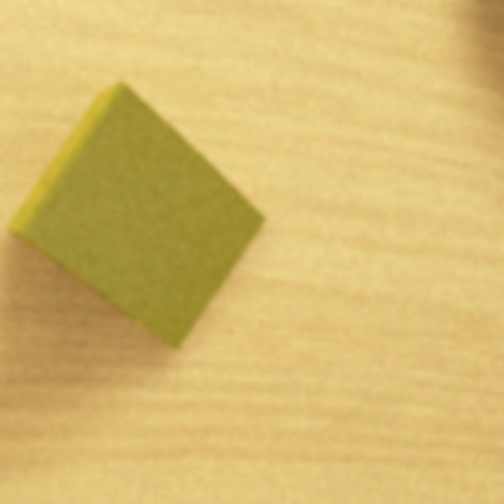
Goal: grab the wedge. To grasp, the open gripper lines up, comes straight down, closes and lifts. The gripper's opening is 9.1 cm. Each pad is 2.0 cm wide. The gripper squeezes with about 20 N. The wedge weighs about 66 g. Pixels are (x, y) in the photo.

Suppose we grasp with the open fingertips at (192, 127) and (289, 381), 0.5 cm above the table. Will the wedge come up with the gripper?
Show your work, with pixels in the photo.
Way in: a finger hits the wedge at (177, 131).
Answer: No.
